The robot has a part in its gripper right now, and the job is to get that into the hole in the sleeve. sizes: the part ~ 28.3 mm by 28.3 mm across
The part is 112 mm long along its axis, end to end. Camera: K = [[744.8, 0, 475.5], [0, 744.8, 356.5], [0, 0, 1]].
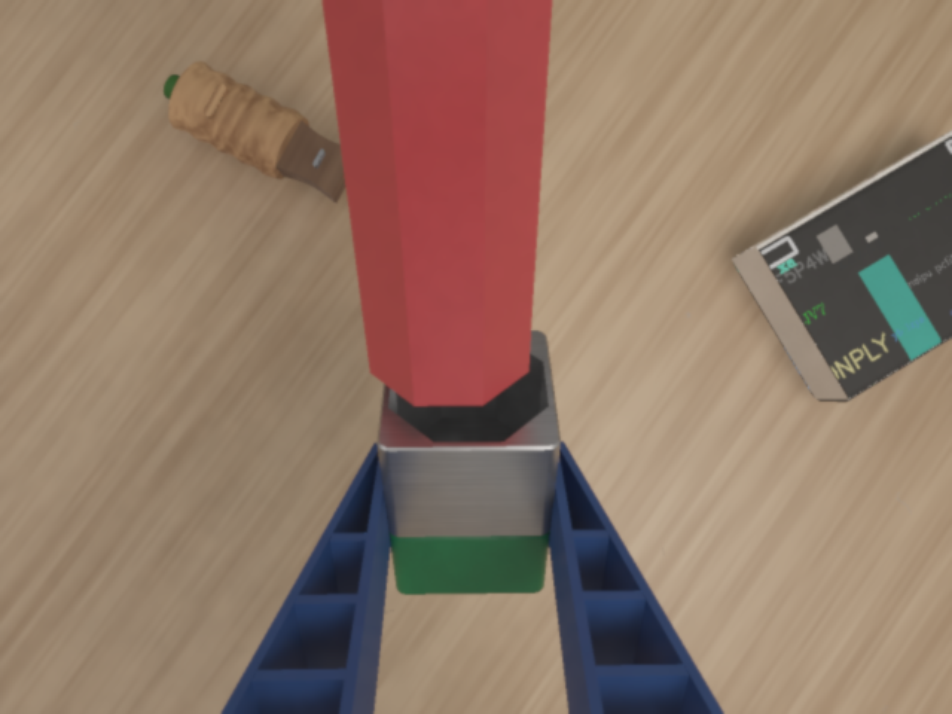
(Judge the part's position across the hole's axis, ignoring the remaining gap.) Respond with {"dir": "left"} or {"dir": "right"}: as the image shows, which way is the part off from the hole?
{"dir": "left"}

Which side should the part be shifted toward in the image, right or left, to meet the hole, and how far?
Right, 3.3 mm

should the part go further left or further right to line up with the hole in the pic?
further right

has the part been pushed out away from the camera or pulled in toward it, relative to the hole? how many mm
pushed out away from the camera, 4.2 mm

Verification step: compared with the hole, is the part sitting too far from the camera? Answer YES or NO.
YES

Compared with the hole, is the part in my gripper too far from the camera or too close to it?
It's too far from the camera.
